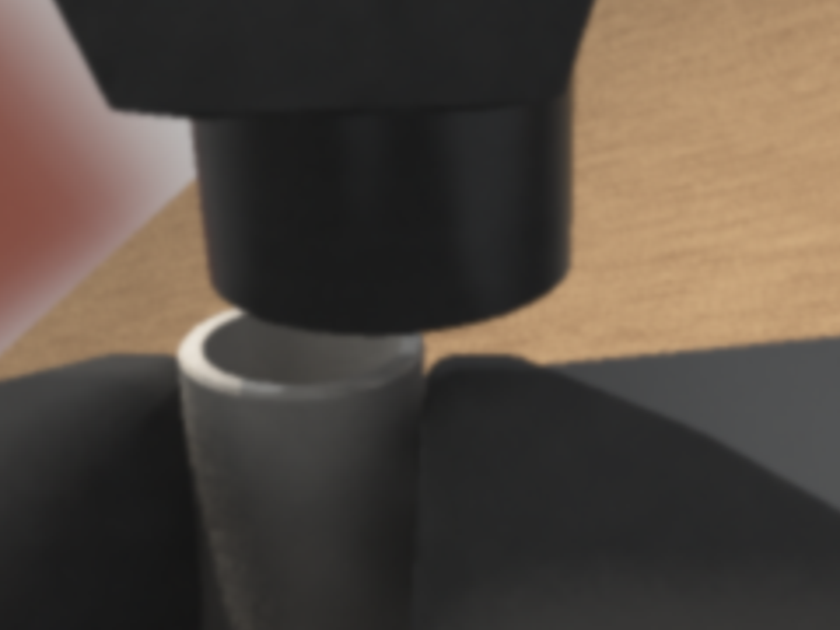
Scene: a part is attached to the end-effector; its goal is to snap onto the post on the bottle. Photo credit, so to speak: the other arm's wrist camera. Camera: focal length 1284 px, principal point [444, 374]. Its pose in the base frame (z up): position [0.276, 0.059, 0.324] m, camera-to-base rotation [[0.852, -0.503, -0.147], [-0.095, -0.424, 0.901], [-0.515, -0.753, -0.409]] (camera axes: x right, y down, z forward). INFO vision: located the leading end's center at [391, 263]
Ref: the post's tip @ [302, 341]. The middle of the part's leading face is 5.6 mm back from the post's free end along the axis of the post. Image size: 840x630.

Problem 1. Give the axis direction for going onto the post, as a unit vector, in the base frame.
[-0.52, 0.00, -0.86]
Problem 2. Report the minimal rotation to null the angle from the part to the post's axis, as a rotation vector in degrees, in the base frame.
[-1, 2, 1]
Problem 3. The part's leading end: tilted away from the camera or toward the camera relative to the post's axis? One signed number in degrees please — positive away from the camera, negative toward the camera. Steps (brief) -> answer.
If it were straight, the part would be seen about 70° from end-on
It's seen about 69° from end-on
Its rear end leans 70 - 69 = 1° toward the camera, so its leading end points away from the camera
Answer: +1
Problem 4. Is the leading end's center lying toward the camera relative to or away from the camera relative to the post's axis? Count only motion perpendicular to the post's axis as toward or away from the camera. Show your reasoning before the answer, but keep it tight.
Leading end at [391, 263], post at [302, 341]
Gap along the axis ≈ 5.6 mm
Pushed straight on, it lands at [393, 356]
Its miss has a component of 18.2 px toward the camera
Scale that way ≈ 7.05 px/mm
Offset = 18.2 / 7.05 = 2.6 mm
Answer: Toward
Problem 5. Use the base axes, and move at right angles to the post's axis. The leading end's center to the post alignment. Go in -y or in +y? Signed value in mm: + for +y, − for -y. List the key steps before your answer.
Move right ≈ -5.2 mm, along [0.86, -0.01, -0.52]
Move away from the camera ≈ 2.6 mm, along [0.01, 1.00, -0.01]
y: -5.2 × -0.01 + 2.6 × 1.0 = 2.7 mm
Answer: +2.7
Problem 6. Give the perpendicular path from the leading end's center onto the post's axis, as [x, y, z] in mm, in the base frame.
[-4.4, 2.7, 2.7]
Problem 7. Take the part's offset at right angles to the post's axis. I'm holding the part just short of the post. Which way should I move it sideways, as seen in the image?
Left.
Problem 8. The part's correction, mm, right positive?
-5.2 mm
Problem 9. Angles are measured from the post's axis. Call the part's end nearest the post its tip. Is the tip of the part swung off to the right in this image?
Yes.
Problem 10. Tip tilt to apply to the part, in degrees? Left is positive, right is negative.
+2°
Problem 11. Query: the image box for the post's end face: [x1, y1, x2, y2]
[178, 296, 423, 394]
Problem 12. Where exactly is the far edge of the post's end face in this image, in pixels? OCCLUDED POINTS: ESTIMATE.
[304, 296]
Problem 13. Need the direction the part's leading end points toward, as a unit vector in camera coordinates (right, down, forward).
[0.03, 0.90, 0.44]
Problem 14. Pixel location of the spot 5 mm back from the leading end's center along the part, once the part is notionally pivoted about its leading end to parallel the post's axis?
[389, 175]
